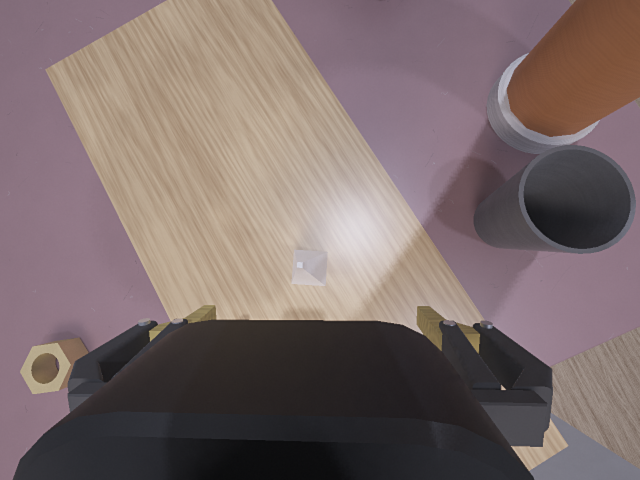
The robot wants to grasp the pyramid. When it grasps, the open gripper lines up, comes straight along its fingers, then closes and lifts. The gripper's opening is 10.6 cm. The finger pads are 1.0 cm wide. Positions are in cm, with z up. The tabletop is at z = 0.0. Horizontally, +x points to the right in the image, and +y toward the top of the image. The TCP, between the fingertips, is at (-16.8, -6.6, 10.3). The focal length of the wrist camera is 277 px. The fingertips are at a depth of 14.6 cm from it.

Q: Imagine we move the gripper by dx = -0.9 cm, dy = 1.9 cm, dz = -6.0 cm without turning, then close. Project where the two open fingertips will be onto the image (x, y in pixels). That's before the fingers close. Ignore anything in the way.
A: (239, 276) and (379, 276)

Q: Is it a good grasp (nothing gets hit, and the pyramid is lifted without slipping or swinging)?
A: Yes

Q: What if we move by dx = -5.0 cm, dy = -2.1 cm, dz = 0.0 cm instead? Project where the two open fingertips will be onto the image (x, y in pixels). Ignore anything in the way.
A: (122, 353) and (320, 356)
